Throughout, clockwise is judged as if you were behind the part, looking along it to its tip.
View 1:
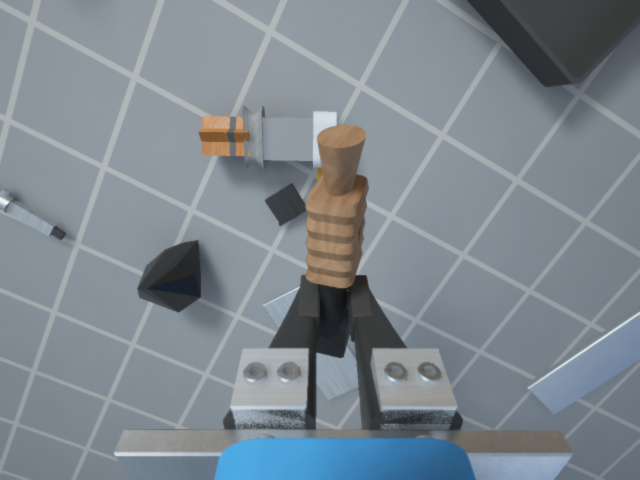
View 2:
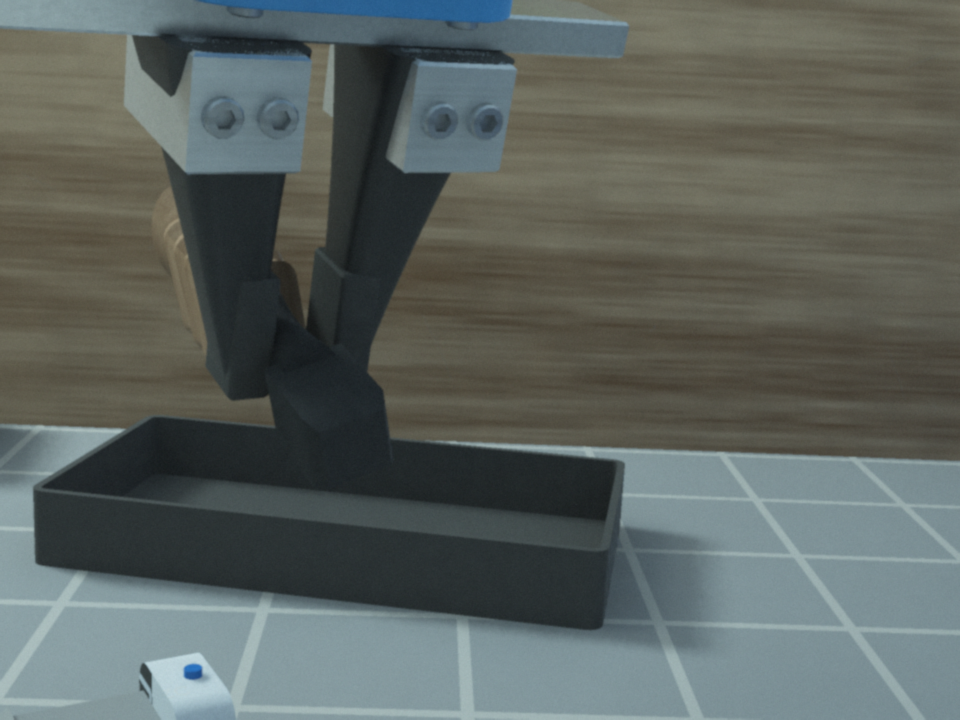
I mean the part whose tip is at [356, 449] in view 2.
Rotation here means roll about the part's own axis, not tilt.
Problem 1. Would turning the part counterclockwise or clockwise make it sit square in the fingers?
Counterclockwise
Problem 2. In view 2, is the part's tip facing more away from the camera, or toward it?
Toward
